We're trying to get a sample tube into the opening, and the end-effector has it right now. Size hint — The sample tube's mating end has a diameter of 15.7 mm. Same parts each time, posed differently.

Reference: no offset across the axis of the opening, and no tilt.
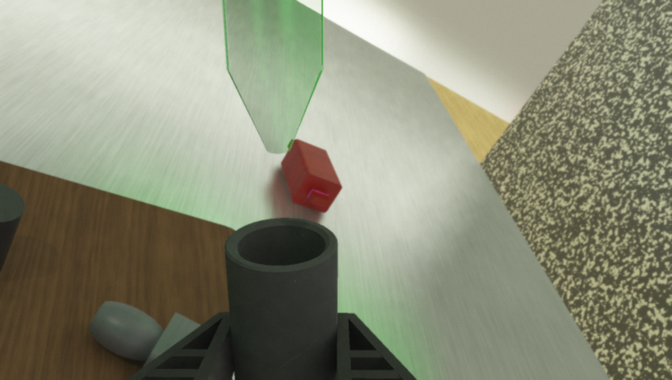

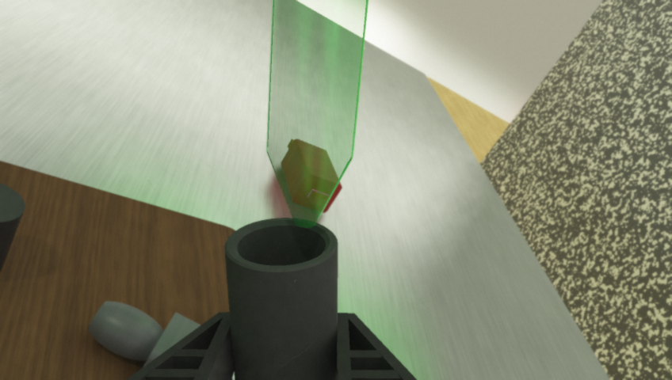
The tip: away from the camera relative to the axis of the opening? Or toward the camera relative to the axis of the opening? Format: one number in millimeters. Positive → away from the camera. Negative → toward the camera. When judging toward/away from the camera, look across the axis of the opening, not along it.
3.7
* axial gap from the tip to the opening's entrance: 1.7 mm

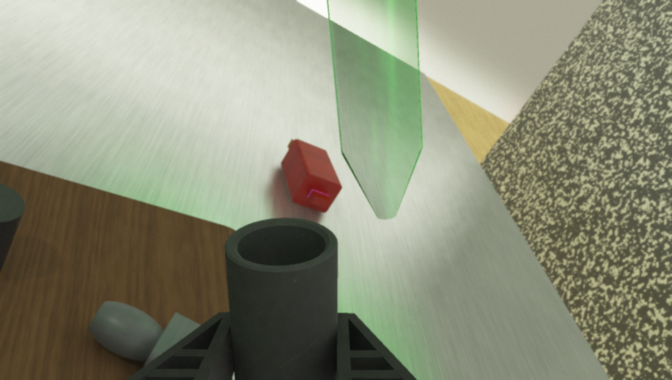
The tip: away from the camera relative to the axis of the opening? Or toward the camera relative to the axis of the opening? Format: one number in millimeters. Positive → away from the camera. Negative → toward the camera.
10.6
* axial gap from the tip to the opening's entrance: 0.4 mm

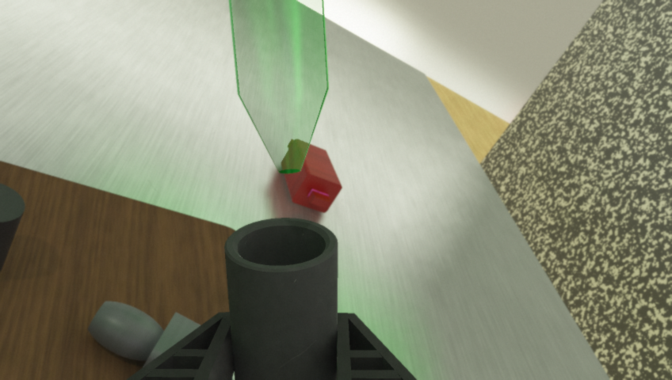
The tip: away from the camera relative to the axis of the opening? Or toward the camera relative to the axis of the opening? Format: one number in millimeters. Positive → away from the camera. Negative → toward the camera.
1.6
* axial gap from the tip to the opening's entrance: 13.1 mm
